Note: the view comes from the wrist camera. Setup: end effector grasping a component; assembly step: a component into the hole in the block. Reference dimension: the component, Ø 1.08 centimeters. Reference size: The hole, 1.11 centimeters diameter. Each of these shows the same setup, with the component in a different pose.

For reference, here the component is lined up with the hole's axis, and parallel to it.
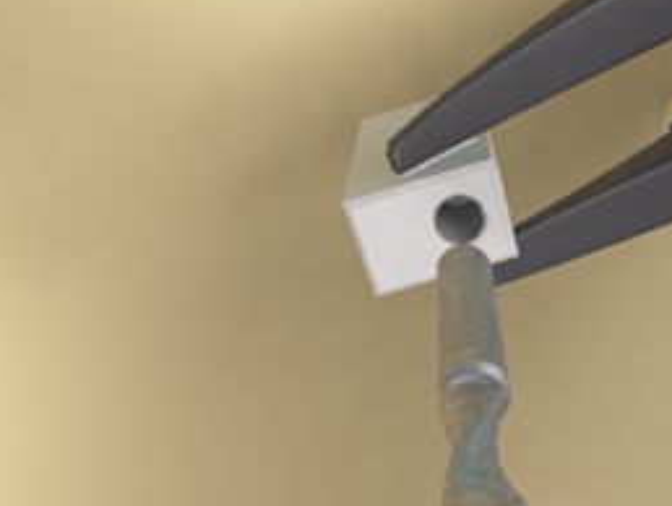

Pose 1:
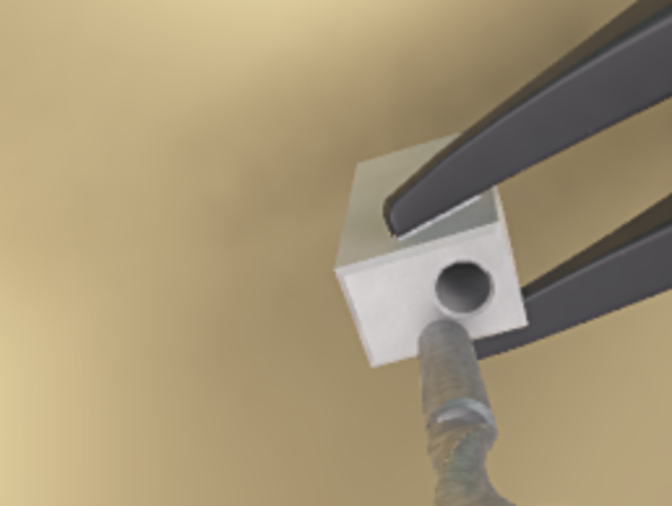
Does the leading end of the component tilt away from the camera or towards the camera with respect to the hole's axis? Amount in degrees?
10 deg away
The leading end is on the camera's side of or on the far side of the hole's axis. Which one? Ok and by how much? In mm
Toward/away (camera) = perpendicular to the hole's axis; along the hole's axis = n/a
9.9 mm to the far side
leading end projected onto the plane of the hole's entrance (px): [444, 336]
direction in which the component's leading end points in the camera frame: [-0.05, -0.34, 0.94]

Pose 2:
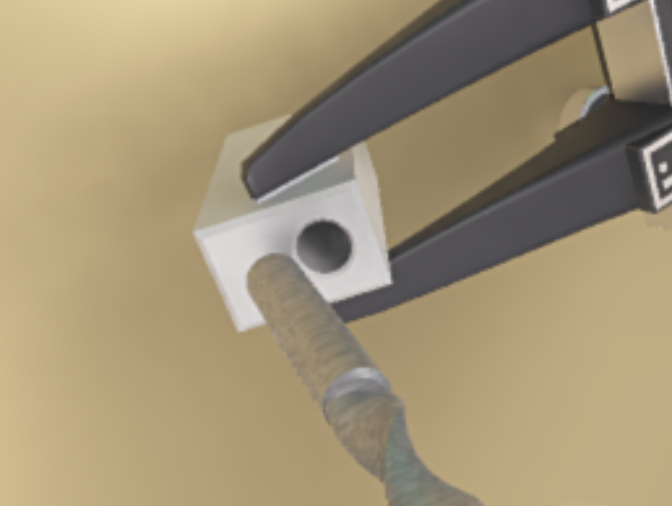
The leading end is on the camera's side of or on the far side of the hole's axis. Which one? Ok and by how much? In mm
2.0 mm to the far side
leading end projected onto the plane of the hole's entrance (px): [276, 253]
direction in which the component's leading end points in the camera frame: [-0.39, -0.48, 0.79]

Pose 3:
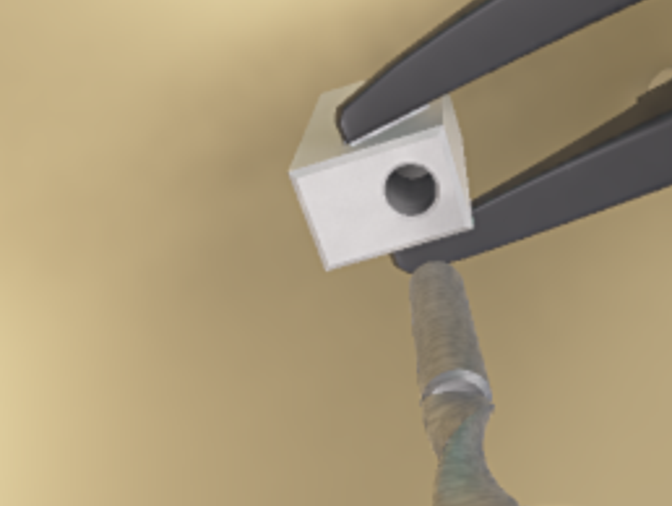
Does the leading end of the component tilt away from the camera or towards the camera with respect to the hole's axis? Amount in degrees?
2 deg away
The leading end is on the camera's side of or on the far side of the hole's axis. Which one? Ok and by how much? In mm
11.7 mm to the far side
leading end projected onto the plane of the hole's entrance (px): [434, 245]
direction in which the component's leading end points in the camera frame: [-0.07, -0.47, 0.88]

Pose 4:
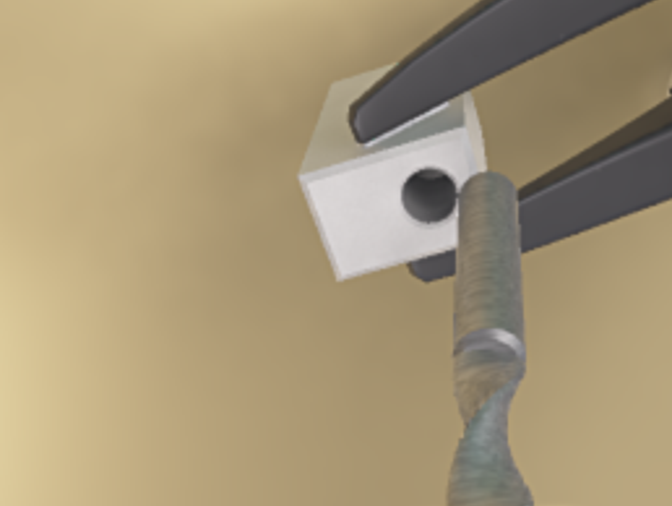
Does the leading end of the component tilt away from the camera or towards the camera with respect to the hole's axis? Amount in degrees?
8 deg towards
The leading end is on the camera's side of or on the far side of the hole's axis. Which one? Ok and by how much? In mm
2.5 mm to the camera's side
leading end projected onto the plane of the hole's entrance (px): [485, 181]
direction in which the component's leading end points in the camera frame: [0.03, -0.66, 0.75]

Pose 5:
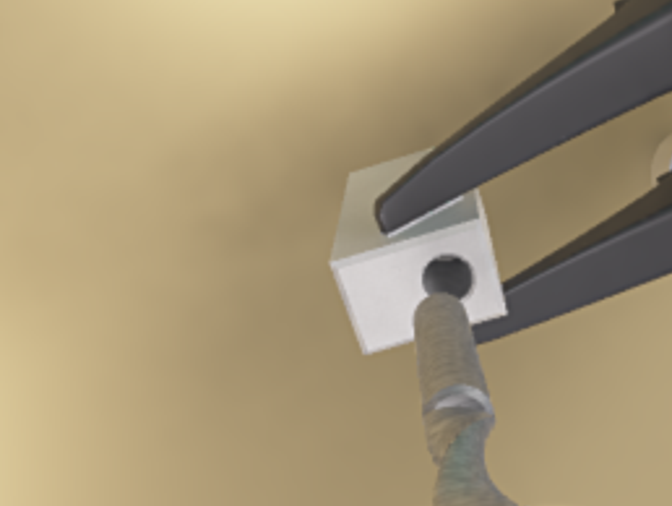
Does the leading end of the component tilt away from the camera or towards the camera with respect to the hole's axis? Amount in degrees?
5 deg away
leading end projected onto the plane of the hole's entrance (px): [437, 281]
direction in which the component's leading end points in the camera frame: [-0.06, -0.40, 0.91]

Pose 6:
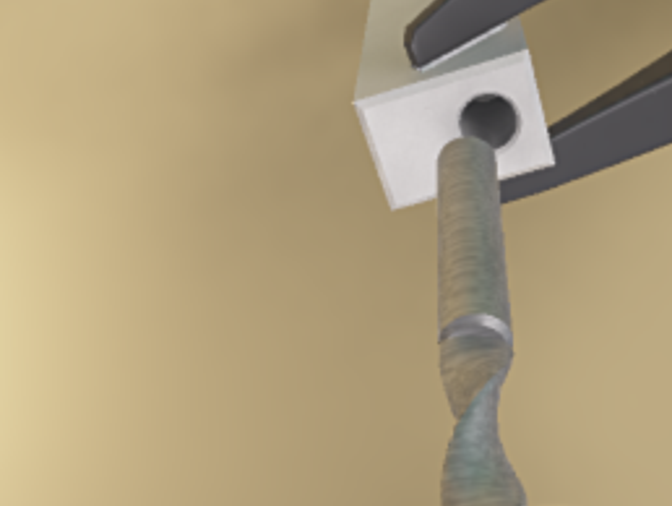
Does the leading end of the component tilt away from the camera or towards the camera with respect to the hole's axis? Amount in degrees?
8 deg towards
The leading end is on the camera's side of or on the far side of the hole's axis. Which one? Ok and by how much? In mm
1.4 mm to the far side
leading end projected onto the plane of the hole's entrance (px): [464, 135]
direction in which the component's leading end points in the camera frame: [-0.01, -0.72, 0.70]

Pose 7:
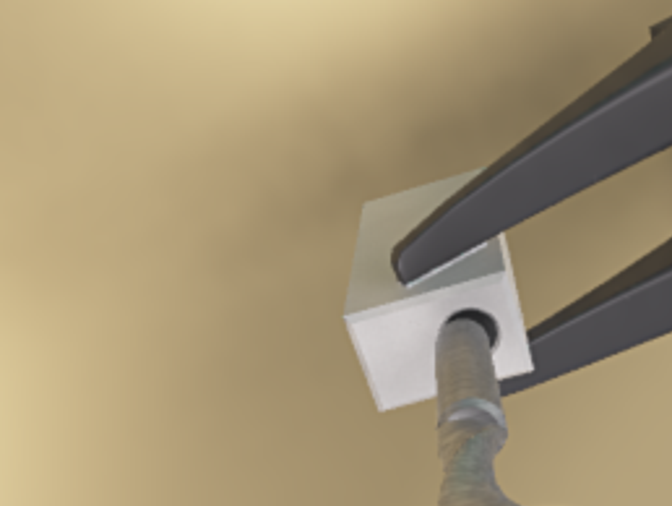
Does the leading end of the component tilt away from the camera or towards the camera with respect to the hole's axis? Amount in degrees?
10 deg away
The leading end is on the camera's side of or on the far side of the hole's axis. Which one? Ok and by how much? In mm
1.1 mm to the far side
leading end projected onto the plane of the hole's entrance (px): [461, 341]
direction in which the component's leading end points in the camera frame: [-0.01, -0.34, 0.94]
